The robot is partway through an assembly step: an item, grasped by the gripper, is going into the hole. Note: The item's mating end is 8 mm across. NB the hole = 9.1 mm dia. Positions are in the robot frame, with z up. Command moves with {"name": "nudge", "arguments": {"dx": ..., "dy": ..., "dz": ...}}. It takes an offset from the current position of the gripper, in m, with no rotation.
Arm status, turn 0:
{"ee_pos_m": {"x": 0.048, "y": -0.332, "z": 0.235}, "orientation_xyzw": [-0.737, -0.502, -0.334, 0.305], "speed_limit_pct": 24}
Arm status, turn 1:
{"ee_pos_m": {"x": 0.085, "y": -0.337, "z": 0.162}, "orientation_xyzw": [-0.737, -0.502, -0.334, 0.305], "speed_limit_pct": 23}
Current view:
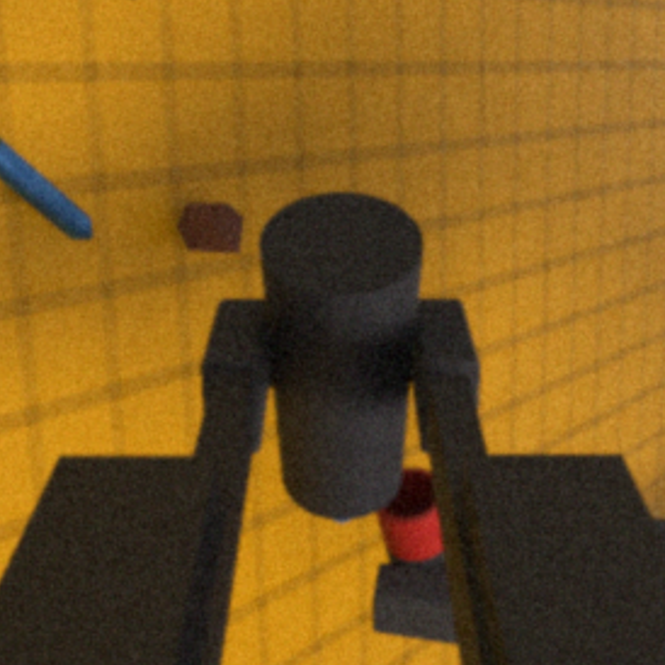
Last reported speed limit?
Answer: 23%
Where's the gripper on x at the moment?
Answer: 0.085 m
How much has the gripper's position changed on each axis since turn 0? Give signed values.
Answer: {"x": 0.037, "y": -0.005, "z": -0.073}
